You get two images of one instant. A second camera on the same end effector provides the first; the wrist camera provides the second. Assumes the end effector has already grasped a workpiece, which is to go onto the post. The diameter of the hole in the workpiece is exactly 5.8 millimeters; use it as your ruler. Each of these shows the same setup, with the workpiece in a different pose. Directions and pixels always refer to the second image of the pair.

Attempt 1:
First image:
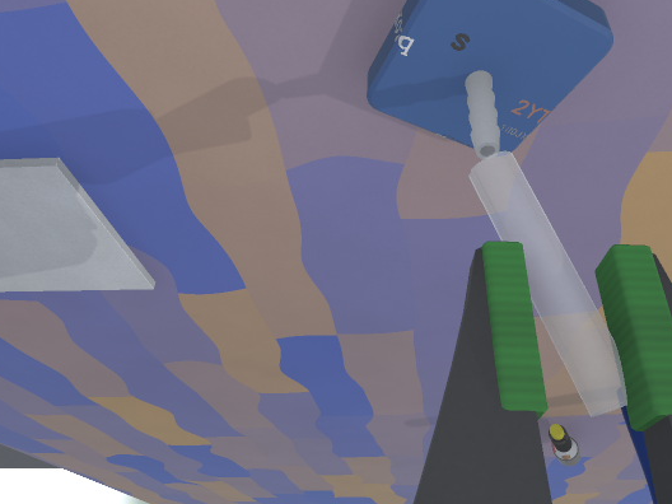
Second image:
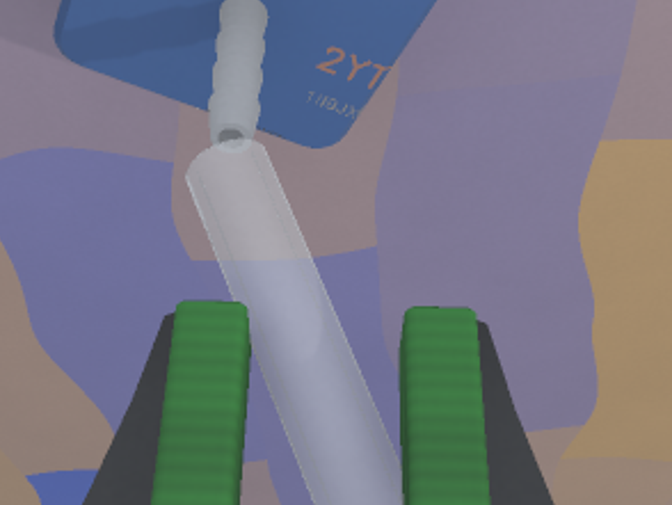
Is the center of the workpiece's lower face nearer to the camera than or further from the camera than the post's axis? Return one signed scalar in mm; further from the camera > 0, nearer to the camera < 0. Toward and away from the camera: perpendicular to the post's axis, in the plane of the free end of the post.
-1

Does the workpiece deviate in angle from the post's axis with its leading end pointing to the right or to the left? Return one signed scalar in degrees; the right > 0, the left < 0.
-25

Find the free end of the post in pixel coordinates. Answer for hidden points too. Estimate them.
[231, 138]

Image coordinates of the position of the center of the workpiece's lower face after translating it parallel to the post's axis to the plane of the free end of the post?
[228, 130]

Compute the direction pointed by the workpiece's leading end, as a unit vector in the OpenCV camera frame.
[-0.37, -0.88, 0.29]

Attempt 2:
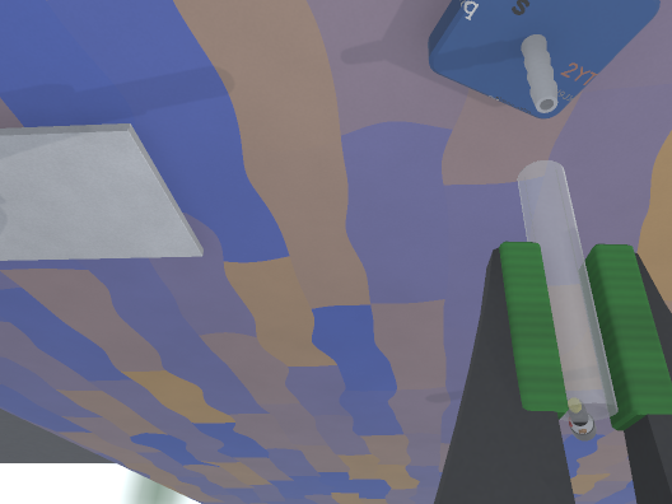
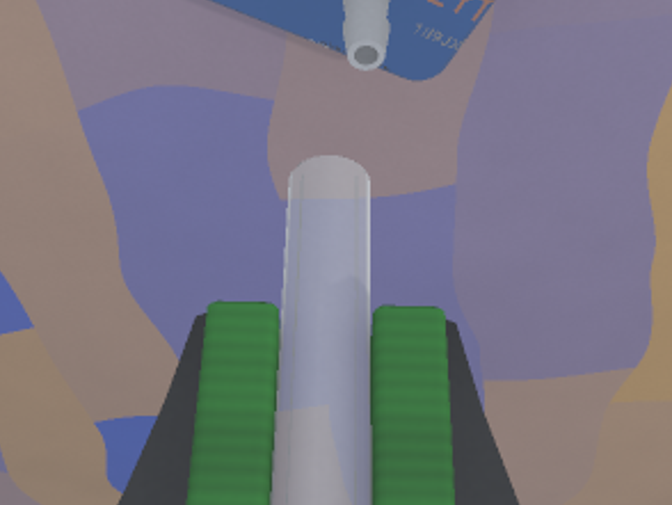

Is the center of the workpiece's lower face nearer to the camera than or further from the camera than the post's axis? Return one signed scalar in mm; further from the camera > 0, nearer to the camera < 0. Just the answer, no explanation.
1

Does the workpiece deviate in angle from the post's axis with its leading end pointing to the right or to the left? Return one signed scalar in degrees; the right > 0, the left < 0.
0

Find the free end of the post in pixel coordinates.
[366, 55]

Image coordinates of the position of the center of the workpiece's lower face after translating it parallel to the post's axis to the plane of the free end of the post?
[332, 59]

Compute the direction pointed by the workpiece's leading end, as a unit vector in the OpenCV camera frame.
[0.02, -0.85, 0.53]

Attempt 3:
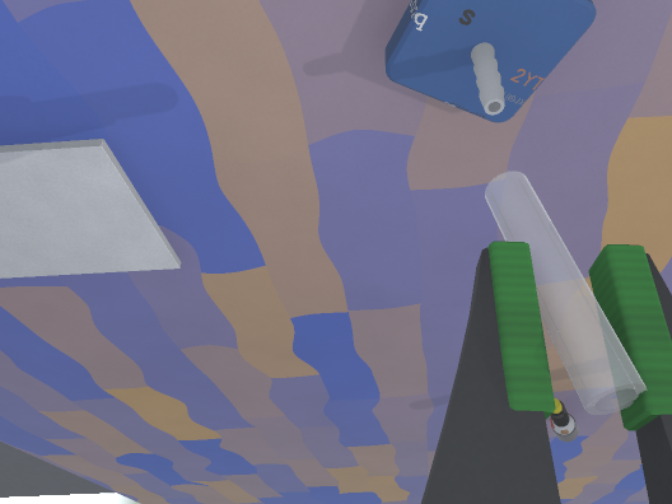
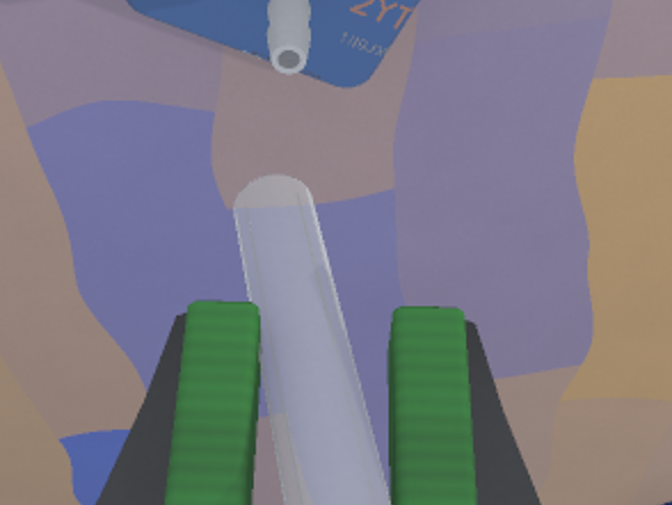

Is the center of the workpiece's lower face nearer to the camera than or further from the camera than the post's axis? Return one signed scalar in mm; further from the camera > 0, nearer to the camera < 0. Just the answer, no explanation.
-1

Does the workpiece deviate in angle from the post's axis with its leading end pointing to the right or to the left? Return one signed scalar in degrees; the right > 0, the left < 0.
-9

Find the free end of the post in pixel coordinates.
[288, 59]

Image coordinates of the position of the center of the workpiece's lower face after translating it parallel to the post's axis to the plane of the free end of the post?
[275, 53]

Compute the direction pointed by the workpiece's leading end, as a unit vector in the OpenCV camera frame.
[-0.17, -0.75, 0.64]

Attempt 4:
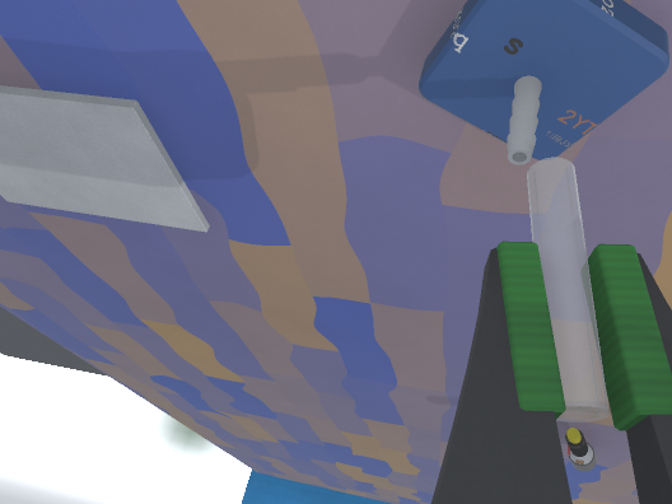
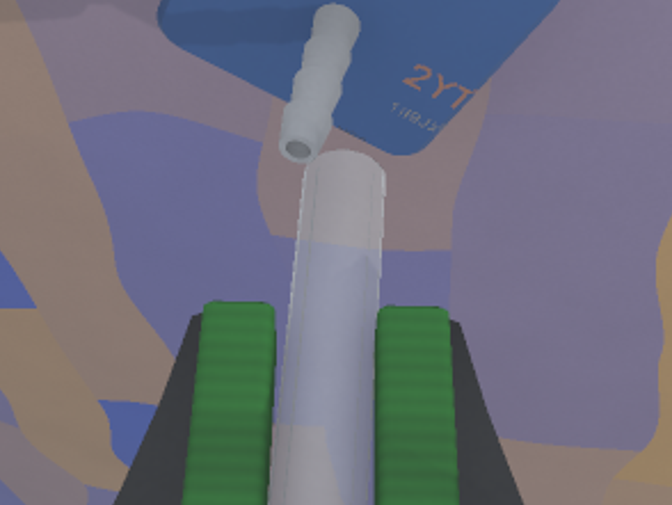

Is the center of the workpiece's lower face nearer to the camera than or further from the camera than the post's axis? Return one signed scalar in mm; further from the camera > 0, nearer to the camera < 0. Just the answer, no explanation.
-2

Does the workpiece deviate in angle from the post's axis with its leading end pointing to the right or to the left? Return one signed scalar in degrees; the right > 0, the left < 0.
-8

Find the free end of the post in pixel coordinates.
[298, 149]

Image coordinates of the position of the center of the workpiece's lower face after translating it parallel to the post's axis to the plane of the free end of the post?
[351, 152]

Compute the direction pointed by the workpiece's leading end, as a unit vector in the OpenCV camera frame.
[0.08, -0.87, 0.48]
